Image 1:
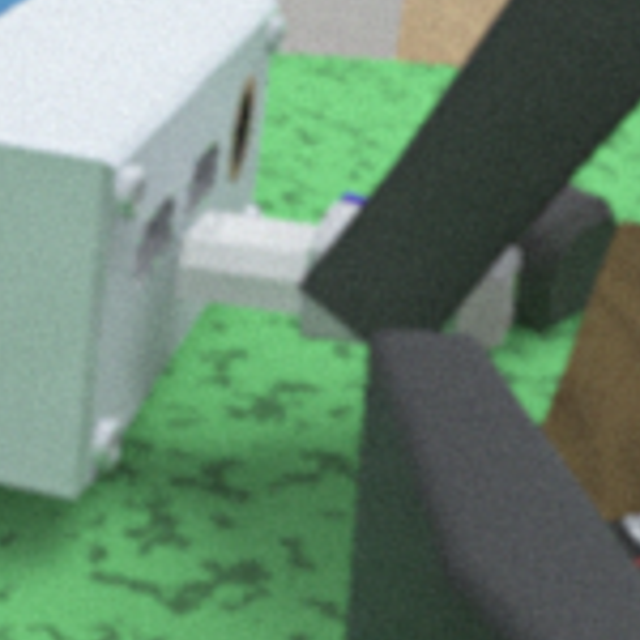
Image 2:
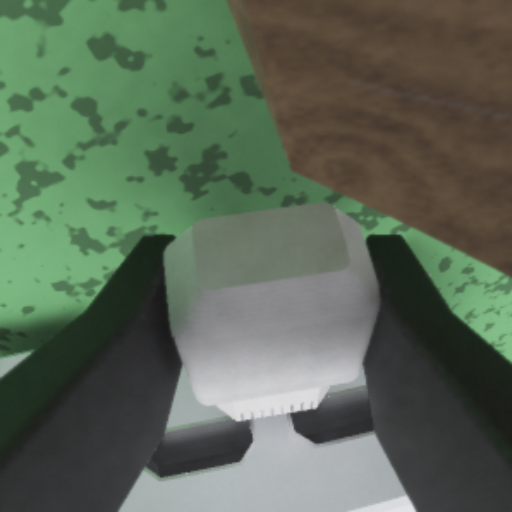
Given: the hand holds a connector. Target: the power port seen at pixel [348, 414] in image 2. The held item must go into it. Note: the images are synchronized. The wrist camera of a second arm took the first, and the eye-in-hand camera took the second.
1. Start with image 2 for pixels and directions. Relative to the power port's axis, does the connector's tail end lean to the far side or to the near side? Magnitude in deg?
3° to the near side
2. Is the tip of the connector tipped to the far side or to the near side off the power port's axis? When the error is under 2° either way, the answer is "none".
Far side
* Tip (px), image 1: [193, 249]
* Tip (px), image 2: [273, 394]
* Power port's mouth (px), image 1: [155, 236]
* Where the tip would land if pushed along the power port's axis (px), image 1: [174, 246]
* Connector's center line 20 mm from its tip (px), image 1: [337, 270]
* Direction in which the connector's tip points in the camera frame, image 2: [-0.02, 0.48, 0.88]
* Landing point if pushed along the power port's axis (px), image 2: [273, 400]
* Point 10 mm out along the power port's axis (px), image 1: [230, 250]
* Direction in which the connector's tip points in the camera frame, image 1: [-0.96, -0.17, 0.23]
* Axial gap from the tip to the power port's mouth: 0.27 cm
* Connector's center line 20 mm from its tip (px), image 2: [271, 343]
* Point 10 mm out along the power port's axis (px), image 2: [354, 390]
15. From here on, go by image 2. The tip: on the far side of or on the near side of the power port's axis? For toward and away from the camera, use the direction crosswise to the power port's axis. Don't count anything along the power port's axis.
Far side
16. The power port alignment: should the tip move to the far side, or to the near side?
Near side
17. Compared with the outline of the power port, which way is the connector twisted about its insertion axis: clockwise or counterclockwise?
It's twisted clockwise.
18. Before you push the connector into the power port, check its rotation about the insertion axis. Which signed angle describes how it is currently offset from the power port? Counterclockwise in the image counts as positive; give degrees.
-3°
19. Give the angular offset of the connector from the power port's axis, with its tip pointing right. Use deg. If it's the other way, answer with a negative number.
-1
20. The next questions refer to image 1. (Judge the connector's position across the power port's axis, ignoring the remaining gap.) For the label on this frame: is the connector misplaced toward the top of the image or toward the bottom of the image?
Bottom
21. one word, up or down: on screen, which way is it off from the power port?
down
